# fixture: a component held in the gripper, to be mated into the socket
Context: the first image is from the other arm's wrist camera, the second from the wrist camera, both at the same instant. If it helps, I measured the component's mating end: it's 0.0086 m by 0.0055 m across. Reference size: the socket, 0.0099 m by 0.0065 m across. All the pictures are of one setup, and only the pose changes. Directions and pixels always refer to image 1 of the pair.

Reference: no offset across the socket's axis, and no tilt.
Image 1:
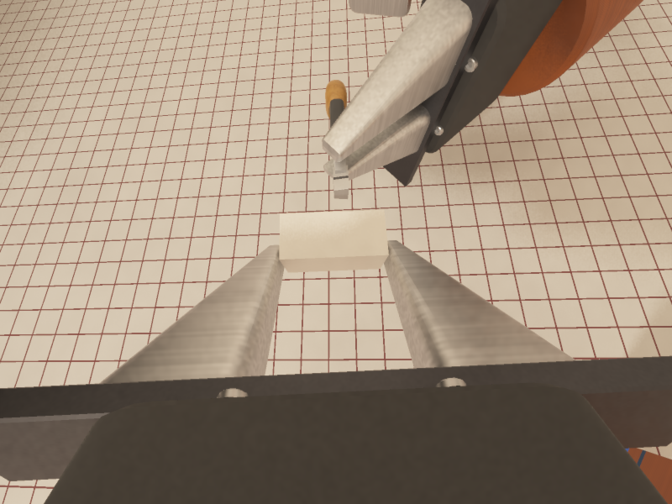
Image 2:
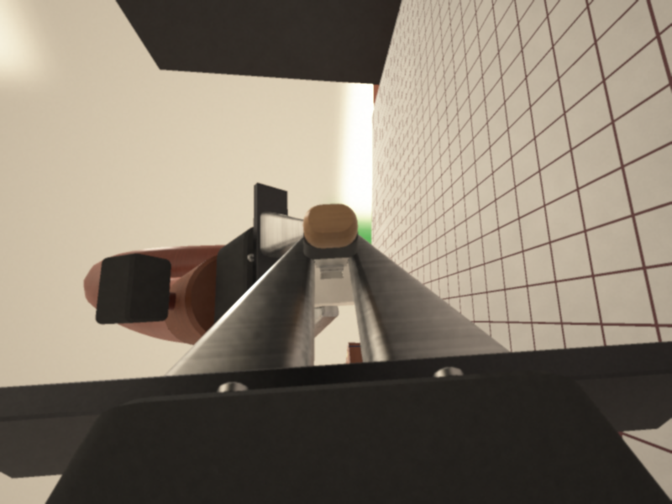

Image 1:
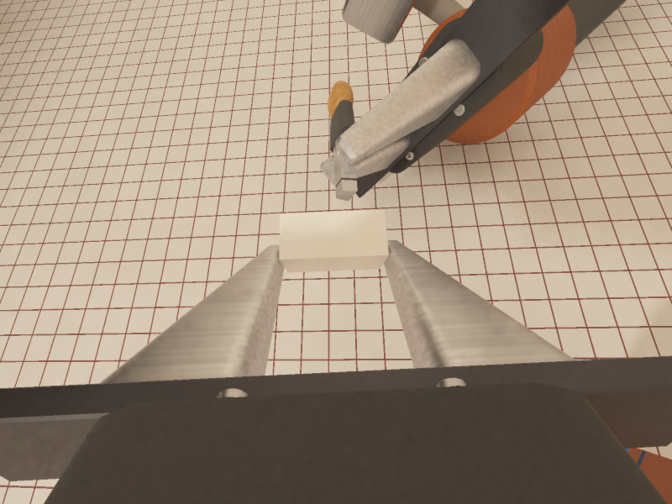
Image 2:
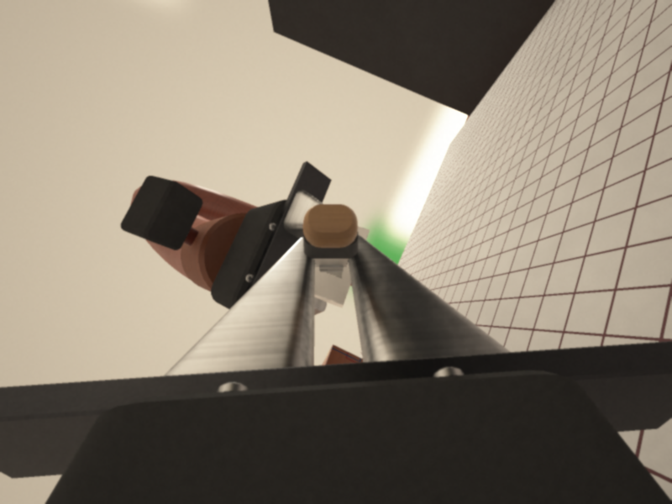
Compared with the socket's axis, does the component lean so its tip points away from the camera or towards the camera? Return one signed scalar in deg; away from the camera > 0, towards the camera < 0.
0
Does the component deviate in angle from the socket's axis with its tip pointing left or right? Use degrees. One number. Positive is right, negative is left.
0
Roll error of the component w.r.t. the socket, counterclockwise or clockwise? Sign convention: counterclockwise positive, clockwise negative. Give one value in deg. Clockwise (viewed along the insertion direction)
20
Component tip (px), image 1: x=345, y=195
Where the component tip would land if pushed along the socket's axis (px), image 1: x=347, y=220

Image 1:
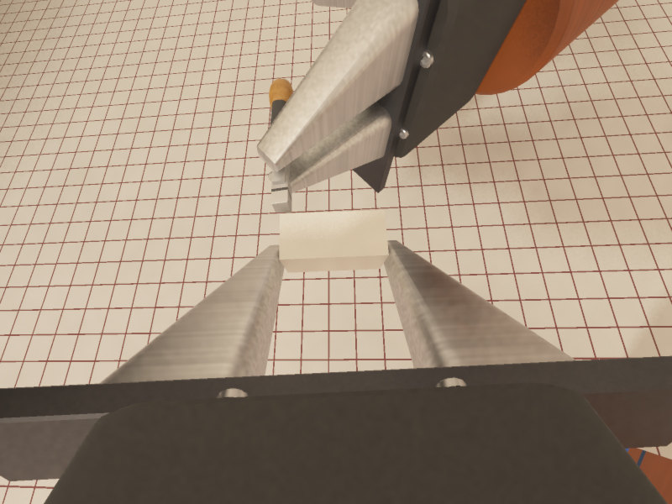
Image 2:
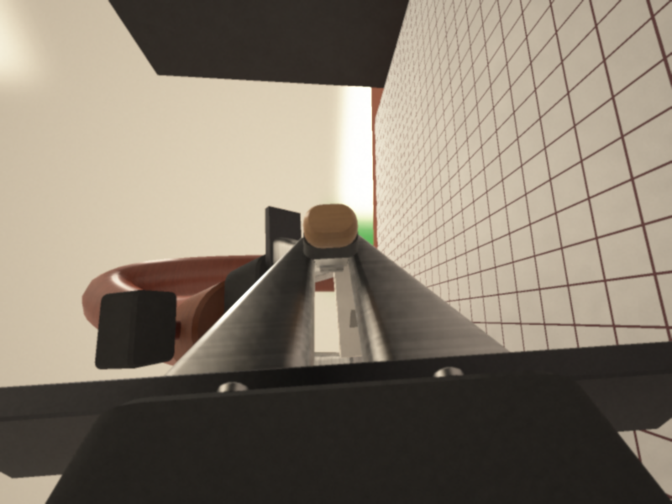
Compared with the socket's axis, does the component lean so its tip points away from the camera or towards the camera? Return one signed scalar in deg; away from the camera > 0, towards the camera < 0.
0
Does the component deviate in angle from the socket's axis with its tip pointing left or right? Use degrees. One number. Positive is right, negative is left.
0
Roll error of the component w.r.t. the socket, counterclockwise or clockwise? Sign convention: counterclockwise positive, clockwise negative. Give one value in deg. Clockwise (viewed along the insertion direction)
-1
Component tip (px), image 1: x=281, y=208
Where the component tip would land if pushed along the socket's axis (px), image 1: x=281, y=211

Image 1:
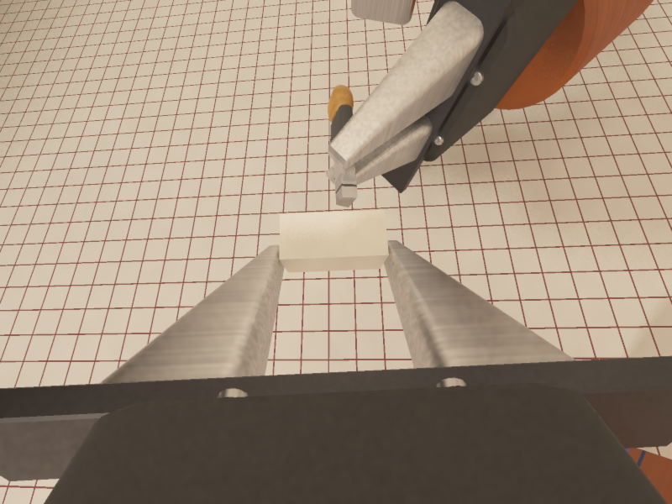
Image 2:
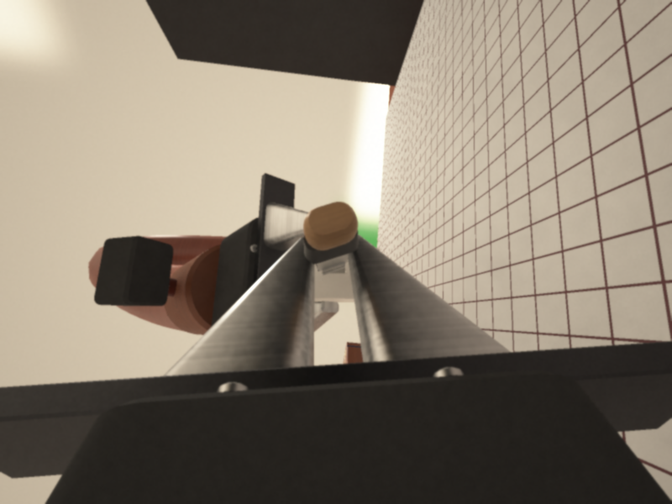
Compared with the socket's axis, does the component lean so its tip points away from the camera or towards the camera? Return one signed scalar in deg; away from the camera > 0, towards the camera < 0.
0
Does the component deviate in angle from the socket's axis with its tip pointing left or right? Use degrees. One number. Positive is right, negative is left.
0
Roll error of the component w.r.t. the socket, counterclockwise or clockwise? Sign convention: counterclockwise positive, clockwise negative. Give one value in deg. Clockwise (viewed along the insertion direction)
19
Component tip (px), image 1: x=346, y=202
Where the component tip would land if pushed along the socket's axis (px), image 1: x=347, y=220

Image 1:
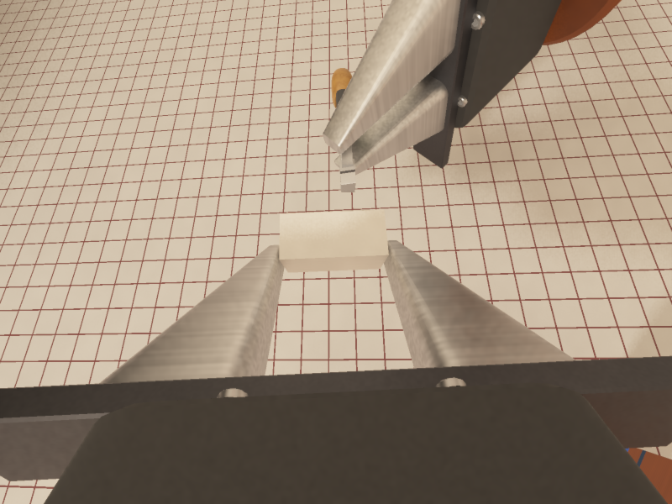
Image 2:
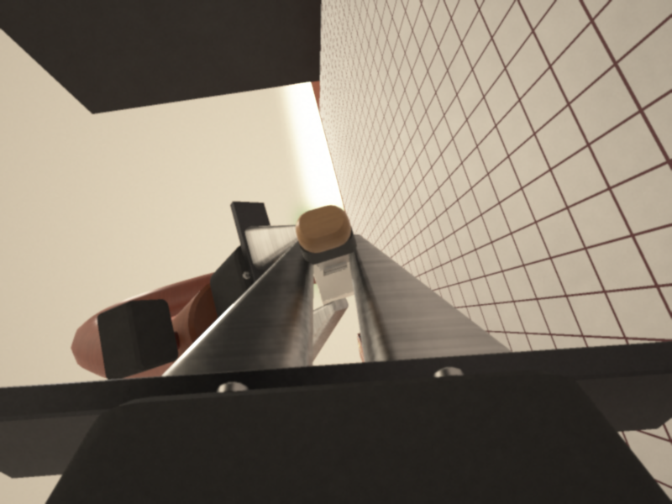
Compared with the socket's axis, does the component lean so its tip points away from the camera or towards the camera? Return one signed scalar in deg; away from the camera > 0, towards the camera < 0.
4
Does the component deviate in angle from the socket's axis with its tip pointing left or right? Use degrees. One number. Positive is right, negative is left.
0
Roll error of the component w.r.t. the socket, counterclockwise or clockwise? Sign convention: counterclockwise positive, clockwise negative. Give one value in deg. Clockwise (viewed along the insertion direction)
-2
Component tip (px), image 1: x=348, y=188
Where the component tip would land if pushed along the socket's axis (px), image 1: x=350, y=221
